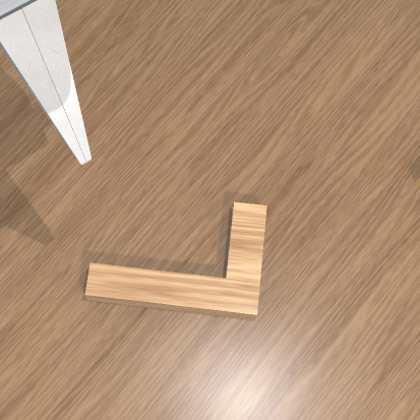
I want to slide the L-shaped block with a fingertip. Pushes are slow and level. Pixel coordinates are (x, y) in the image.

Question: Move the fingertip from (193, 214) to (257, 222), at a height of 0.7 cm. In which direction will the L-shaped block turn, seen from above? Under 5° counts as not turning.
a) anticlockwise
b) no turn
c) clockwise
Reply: c
